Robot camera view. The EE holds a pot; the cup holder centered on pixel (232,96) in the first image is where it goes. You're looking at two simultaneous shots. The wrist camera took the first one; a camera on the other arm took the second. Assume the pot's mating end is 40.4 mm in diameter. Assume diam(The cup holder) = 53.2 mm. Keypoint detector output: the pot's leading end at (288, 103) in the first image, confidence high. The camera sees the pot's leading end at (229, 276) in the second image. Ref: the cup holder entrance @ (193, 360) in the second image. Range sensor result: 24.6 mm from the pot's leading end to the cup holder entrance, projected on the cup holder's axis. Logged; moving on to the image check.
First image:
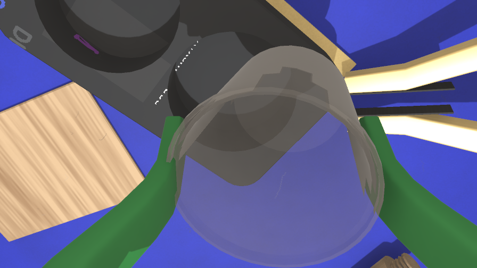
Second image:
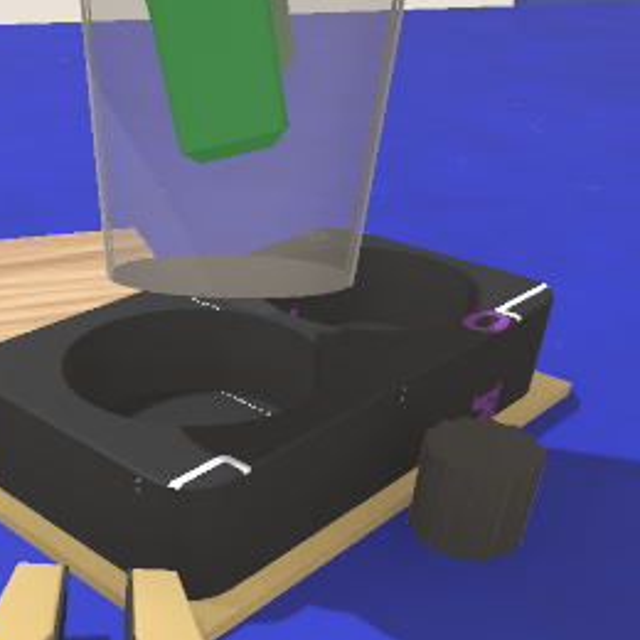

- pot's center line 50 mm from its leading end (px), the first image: (269, 188)
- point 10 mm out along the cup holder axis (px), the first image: (231, 106)
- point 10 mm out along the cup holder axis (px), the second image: (193, 312)
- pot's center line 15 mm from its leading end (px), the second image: (233, 177)
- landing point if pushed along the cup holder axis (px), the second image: (224, 409)
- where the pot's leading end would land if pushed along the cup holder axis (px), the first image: (281, 78)
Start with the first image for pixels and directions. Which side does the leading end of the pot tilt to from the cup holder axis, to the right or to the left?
right
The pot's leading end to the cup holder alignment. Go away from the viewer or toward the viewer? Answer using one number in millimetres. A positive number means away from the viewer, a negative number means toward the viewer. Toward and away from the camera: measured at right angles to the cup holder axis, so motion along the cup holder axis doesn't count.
5
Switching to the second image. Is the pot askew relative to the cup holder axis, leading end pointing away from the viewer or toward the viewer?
toward
